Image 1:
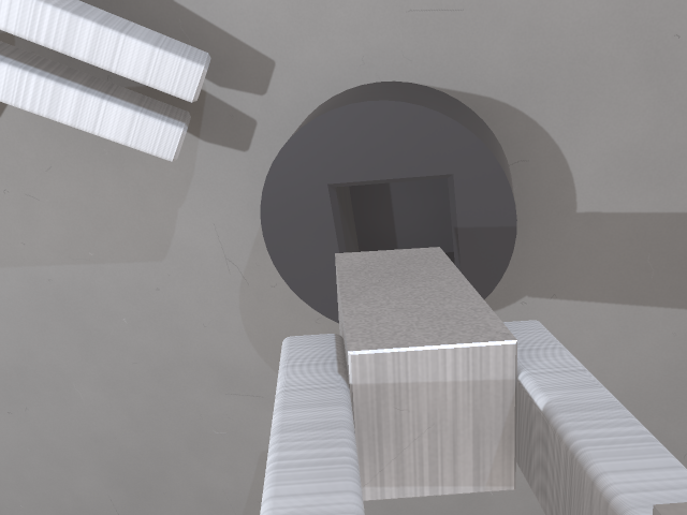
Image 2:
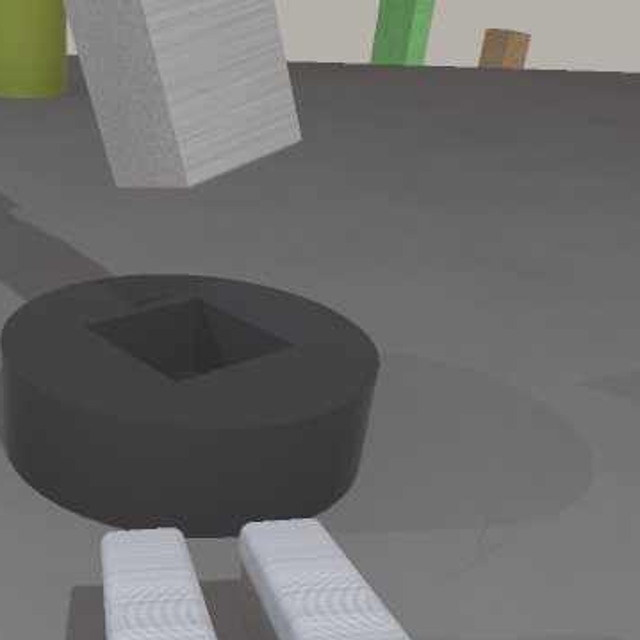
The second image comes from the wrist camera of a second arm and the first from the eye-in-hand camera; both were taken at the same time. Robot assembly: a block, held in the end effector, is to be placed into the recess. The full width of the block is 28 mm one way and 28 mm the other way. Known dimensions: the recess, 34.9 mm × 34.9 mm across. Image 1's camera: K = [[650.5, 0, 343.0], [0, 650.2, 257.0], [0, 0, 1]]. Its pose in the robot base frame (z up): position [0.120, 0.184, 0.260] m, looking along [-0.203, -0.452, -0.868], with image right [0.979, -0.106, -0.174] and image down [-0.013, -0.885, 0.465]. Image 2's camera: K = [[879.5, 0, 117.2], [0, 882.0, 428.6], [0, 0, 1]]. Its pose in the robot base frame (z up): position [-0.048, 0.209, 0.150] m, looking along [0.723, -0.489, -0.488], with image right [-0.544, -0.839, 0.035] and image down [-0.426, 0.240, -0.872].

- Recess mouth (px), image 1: [396, 236]
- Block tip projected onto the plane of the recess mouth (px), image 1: [401, 242]
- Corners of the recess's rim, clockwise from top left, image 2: [80, 318], [198, 291], [301, 339], [177, 376]
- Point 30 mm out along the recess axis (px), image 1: [385, 283]
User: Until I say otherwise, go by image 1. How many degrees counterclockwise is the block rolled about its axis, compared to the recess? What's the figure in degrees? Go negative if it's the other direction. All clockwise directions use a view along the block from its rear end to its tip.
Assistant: -5
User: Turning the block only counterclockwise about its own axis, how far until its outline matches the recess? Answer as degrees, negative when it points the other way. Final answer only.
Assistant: 5
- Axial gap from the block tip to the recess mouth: 35.0 mm
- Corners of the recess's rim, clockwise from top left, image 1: [334, 189], [447, 180], [455, 281], [350, 286]
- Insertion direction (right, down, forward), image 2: [-0.03, 0.87, 0.49]
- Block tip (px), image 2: [205, 166]
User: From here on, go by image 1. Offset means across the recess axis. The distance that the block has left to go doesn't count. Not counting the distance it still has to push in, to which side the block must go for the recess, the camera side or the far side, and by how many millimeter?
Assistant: To the camera side, 1.8 mm.
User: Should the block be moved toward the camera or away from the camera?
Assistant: toward the camera
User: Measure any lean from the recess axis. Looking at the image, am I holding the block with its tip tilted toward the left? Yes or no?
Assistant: Yes
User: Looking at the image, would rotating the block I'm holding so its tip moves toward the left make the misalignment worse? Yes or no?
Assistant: Yes
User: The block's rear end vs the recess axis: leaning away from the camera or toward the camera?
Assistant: Toward
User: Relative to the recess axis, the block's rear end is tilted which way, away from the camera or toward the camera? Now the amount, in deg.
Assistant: Toward, 16°
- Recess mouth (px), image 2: [189, 329]
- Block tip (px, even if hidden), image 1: [389, 299]
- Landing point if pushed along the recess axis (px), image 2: [192, 324]
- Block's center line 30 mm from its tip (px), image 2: [168, 11]
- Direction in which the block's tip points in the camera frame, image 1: [-0.04, -0.24, 0.97]
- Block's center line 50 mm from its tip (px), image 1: [417, 376]
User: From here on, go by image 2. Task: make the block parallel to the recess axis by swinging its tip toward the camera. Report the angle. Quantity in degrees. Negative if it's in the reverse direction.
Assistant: -3
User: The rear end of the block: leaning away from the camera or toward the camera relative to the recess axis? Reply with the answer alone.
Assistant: Away
